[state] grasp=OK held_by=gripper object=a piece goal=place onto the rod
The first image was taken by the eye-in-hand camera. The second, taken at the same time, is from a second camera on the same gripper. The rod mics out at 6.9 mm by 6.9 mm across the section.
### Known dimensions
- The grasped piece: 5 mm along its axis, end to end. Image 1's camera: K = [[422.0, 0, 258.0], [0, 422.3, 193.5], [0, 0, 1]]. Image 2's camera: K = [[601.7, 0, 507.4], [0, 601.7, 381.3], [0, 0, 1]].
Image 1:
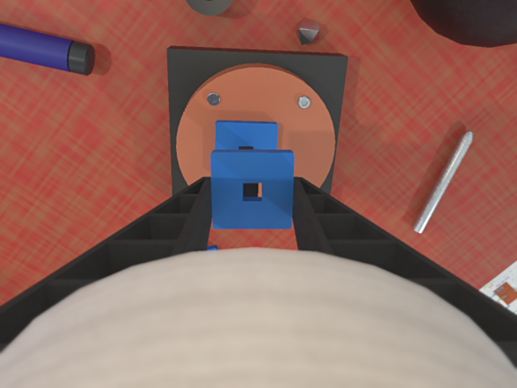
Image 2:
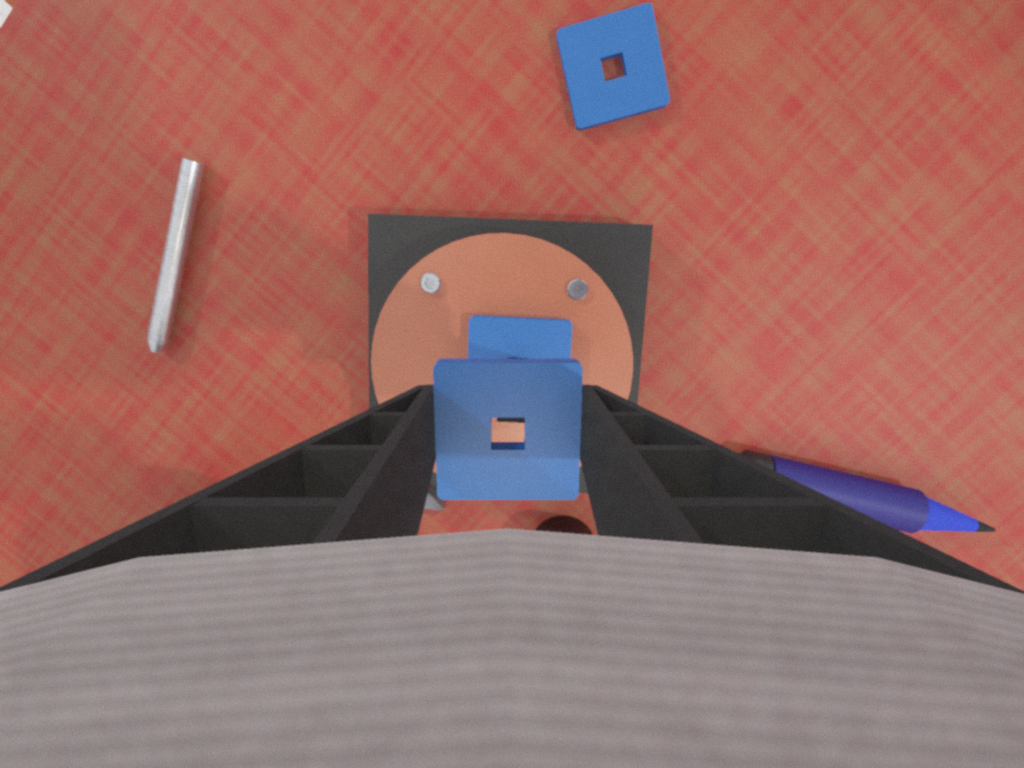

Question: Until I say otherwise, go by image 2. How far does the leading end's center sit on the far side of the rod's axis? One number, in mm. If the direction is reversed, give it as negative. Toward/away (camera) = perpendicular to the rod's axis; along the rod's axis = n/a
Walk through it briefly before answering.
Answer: Image 2: leading end at [507, 426], rod at [511, 408]
Image 1: leading end at [252, 188], rod at [250, 192]
Let g be the gap along the axis, d the offset away from image 2's camera, and s the offset to the right in image 2
s ≈ -0.1 mm
In image 2 it looks 4.3 mm out along the axis: 0.25 g + 0.97 d = 4.3
In image 1 it looks -1.7 mm out along the axis: 0.41 g - 0.88 d - 0.25 s = -1.7
Solving: g = 3.4 mm, d = 3.6 mm
Final answer: +3.6

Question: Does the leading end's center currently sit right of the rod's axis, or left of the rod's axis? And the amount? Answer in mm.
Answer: Left, 0.1 mm

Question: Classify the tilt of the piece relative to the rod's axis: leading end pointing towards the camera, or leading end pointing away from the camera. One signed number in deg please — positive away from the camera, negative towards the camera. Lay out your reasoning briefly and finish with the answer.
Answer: If it were straight, the piece would be seen about 16° from end-on
It's seen about 20° from end-on
Its back end leans 20 - 16 = 4° away from the camera, so its leading end points towards the camera
Final answer: -4

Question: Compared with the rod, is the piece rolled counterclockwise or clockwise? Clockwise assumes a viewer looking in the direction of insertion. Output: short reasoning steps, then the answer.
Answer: Across its leading end, its midline runs from [437, 426] to [578, 426]
Matched to the rod, that would run from [437, 423] to [578, 429]
So it's rolled about 2° counterclockwise
Final answer: Counterclockwise
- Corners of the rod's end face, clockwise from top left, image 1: [242, 184], [258, 185], [257, 199], [242, 199]
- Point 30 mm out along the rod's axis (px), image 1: [254, 226]
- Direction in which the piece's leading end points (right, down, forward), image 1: [-0.01, -0.35, 0.94]
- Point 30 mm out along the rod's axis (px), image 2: [504, 446]
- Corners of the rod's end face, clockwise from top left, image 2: [497, 393], [526, 395], [525, 423], [496, 421]
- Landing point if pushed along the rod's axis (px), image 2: [508, 422]
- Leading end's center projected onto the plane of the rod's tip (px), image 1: [251, 184]
